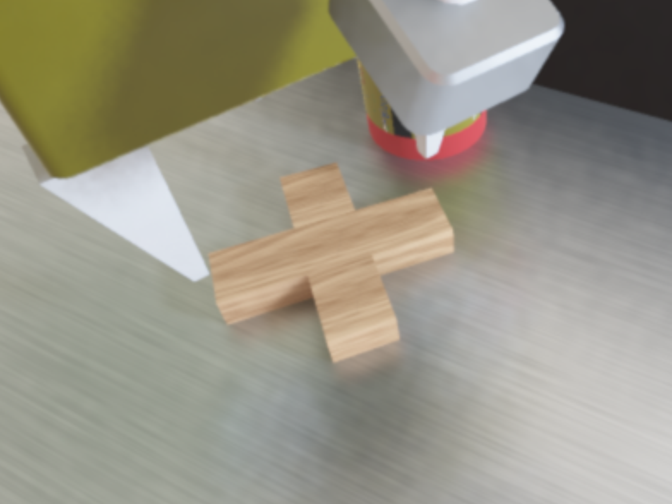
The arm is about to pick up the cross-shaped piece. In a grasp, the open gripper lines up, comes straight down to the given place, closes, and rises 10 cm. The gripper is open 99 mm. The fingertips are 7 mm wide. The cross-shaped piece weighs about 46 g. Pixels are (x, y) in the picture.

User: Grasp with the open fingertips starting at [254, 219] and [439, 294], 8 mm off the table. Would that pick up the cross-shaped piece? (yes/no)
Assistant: yes
